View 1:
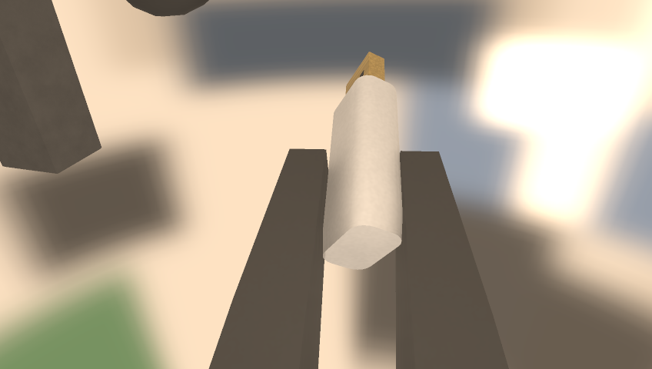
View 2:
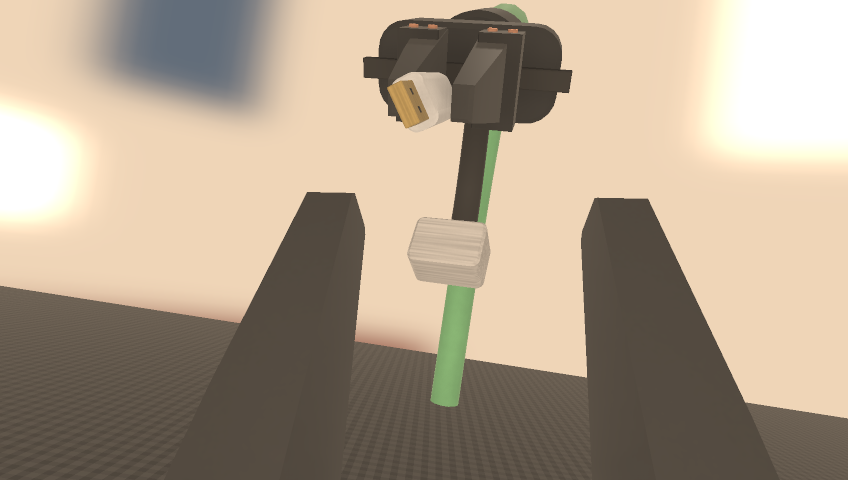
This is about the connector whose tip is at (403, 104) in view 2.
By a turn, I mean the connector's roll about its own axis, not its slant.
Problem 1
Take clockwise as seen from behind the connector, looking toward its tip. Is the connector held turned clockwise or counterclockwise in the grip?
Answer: clockwise

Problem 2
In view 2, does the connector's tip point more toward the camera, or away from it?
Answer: toward

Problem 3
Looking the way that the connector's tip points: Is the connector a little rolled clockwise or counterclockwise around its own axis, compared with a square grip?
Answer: clockwise

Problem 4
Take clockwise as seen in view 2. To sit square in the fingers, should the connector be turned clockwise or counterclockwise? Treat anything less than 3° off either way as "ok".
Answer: clockwise

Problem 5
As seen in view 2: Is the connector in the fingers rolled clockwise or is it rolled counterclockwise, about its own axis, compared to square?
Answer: counterclockwise

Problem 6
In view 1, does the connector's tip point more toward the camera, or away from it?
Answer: away
